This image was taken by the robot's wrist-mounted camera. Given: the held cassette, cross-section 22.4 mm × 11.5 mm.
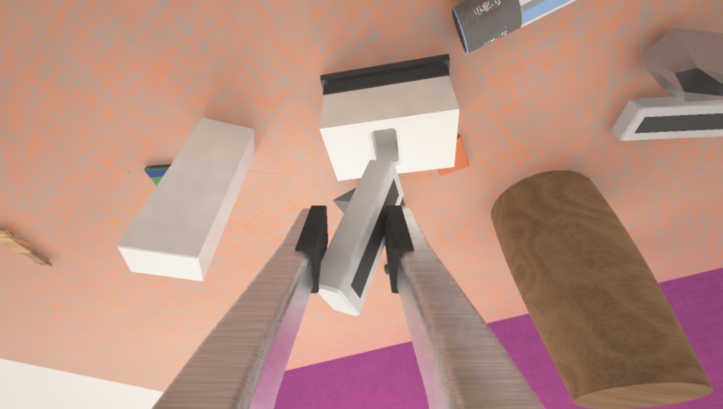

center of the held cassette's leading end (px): (387, 177)
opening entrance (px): (385, 149)
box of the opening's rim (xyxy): [370, 129, 399, 166]
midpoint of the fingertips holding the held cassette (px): (356, 224)
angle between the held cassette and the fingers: 38.3°
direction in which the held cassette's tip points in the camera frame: [0.35, -0.78, 0.52]
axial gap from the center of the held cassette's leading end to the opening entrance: 25.7 mm
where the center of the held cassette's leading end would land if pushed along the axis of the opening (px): (384, 137)
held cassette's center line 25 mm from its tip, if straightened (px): (390, 224)

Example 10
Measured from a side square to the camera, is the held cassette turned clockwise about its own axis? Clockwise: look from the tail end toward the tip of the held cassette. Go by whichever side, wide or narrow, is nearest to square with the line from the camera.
no

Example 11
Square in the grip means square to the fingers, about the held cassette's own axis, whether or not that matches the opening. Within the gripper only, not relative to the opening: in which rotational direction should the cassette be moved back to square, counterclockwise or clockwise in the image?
Clockwise

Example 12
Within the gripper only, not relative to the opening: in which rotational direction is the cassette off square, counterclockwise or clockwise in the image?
Counterclockwise

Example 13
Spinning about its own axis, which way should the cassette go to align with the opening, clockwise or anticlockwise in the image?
It should go clockwise.

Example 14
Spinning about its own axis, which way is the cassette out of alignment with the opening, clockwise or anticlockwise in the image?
It's out anticlockwise.

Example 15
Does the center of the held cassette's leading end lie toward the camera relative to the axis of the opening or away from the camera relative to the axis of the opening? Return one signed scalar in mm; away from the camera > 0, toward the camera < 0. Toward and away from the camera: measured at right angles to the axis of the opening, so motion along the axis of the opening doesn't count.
-7.3

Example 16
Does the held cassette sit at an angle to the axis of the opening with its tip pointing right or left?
right
